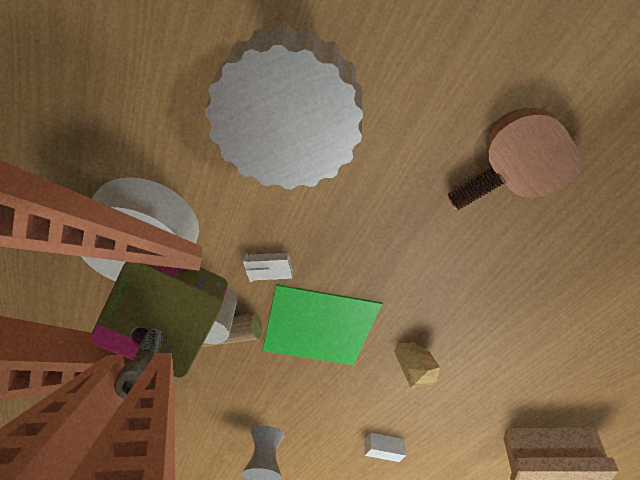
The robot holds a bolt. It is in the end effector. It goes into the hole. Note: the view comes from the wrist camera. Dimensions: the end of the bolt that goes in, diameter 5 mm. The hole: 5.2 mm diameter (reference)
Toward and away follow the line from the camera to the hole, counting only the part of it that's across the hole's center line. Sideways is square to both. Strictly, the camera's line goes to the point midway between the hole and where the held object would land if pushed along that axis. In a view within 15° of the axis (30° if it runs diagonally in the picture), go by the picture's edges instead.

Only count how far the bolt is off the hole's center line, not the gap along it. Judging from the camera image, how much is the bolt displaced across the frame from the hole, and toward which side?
3 mm toward the right

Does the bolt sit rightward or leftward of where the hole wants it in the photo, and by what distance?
Rightward, 3 mm

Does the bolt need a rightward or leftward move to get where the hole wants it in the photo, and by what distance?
Leftward, 3 mm

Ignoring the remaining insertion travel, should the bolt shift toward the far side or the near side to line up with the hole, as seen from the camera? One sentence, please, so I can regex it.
It should shift toward the far side.

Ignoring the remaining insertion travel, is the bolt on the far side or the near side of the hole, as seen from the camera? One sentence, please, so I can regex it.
It is on the near side.

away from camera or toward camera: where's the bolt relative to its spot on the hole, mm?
toward camera, 2 mm

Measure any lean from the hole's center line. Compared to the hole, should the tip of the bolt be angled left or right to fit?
Right.
